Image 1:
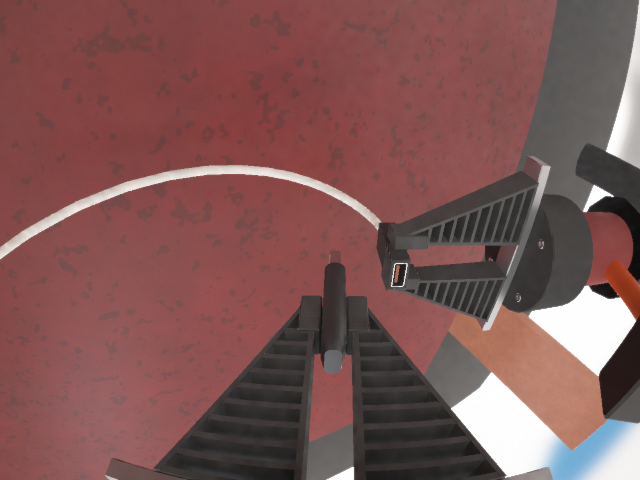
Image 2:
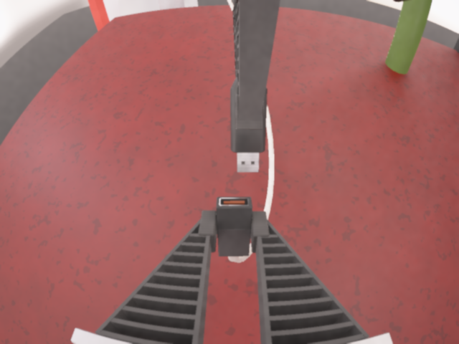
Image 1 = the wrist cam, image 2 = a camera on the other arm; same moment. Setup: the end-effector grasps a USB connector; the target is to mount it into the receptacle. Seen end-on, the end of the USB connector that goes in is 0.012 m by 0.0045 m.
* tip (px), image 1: (334, 262)
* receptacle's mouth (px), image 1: (399, 275)
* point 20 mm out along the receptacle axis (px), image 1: (409, 306)
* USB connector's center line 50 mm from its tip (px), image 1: (333, 359)
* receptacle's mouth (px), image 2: (234, 201)
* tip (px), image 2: (247, 170)
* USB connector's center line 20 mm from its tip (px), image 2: (248, 136)
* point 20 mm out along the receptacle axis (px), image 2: (234, 162)
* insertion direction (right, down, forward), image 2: [0.00, 0.88, 0.47]
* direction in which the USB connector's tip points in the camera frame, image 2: [0.01, 0.91, 0.41]
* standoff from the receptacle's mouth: 0.0003 m
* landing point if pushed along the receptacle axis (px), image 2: (247, 171)
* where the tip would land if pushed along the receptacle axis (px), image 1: (334, 261)
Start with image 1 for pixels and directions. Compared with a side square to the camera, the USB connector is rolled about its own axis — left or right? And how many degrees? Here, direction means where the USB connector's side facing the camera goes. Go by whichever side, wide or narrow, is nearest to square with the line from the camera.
right, 2°
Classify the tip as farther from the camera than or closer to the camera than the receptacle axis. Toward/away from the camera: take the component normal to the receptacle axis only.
closer
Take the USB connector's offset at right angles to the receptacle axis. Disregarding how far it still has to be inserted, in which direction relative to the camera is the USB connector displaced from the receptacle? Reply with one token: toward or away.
toward
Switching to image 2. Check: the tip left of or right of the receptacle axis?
right
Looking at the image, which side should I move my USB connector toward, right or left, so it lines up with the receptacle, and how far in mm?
Left, 6.3 mm
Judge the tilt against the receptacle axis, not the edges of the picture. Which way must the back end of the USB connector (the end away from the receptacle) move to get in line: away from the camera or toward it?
Toward it
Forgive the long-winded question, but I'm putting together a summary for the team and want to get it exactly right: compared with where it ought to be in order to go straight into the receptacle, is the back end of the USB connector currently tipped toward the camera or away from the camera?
Away
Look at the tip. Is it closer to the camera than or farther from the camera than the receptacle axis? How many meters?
farther, 0.0293 m
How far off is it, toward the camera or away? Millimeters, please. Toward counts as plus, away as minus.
-29.3 mm
